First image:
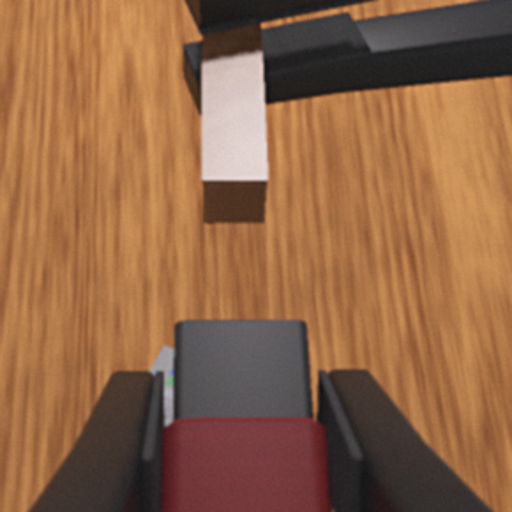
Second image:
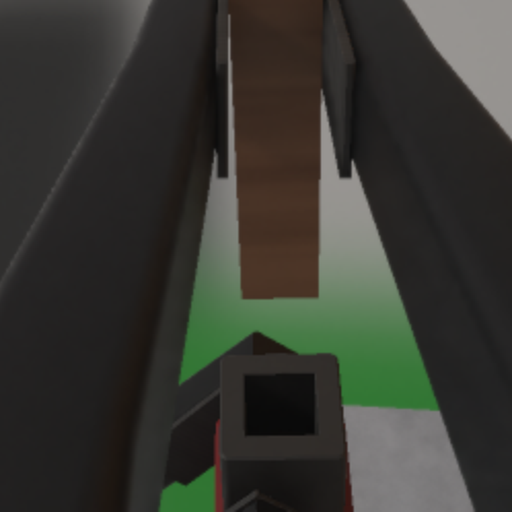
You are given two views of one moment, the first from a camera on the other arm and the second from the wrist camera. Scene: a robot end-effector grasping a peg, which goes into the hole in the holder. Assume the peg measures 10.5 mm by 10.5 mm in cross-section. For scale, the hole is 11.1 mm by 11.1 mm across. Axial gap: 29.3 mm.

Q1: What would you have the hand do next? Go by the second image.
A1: It's lined up and straight, so slide it straight in.
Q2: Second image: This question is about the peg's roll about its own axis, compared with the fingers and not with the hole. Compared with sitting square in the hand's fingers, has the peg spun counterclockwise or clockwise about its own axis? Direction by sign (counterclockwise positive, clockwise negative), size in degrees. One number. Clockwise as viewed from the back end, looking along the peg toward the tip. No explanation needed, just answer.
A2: 0
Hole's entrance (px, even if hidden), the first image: [238, 354]
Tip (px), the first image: [234, 205]
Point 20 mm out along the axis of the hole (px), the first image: [235, 249]
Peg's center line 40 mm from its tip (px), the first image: [230, 41]
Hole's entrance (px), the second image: [280, 403]
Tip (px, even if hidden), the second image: [278, 272]
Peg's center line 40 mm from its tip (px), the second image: [275, 44]
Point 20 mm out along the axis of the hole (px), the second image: [279, 317]
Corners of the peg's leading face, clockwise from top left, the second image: [246, 249], [309, 248], [312, 297], [247, 298]
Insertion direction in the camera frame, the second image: [0.05, 0.82, 0.58]
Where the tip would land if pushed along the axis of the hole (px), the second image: [281, 403]
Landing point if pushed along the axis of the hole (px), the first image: [238, 354]
